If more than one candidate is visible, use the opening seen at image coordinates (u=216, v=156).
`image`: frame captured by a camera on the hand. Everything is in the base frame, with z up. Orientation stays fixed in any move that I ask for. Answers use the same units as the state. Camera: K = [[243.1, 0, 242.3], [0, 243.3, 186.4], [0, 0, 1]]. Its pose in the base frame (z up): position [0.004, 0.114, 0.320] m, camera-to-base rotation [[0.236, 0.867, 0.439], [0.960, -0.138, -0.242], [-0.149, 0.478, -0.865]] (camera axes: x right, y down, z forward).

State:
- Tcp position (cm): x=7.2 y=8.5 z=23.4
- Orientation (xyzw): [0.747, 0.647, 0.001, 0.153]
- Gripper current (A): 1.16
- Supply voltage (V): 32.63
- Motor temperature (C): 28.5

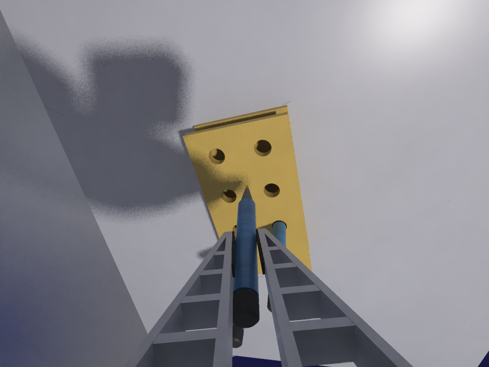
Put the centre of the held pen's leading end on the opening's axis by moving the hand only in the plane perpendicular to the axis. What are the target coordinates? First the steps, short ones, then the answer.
Now at x=7.2 y=8.5 z=23.4
Move by x=-1.9 y=-1.7 z=0.0
x: 7.2 - 1.9 = 5.3
y: 8.5 - 1.7 = 6.8
z: 23.4 + 0.0 = 23.4
Final answer: x=5.3 y=6.8 z=23.4
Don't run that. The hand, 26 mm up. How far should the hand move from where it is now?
x=0.0 y=0.0 z=2.6
